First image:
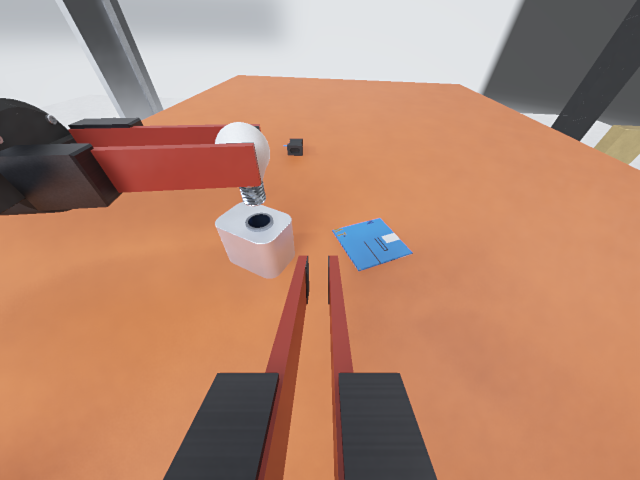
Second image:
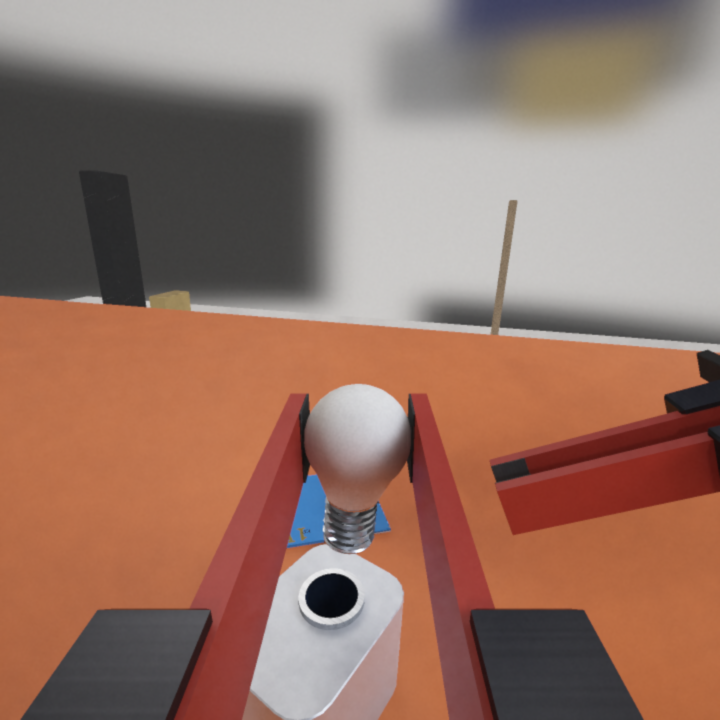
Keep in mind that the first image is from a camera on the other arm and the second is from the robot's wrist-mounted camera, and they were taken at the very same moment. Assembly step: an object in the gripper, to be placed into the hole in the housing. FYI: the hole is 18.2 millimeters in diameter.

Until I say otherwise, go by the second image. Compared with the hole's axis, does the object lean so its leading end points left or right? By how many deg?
left, 4°
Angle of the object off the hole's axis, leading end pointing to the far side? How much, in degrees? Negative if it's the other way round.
0
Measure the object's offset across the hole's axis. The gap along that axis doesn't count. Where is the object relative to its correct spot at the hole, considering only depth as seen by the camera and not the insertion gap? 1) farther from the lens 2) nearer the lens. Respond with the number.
1
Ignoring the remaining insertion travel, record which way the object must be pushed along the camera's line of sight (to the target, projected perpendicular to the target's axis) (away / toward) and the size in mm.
Toward, 1.0 mm
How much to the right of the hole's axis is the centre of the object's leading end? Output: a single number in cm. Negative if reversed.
+0.52
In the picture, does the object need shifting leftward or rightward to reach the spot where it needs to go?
It needs shifting leftward.
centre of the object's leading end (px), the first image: (254, 199)
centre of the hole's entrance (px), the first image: (259, 220)
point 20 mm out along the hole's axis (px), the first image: (254, 200)
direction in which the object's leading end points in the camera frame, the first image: [-0.05, 0.67, 0.74]
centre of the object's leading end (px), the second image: (348, 536)
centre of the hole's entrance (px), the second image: (331, 594)
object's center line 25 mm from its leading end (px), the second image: (354, 470)
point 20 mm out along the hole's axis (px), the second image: (332, 548)
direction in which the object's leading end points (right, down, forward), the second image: [-0.10, 0.94, 0.32]
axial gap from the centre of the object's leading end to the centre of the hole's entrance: 2.37 cm
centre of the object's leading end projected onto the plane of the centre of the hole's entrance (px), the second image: (346, 591)
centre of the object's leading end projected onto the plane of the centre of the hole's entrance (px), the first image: (260, 224)
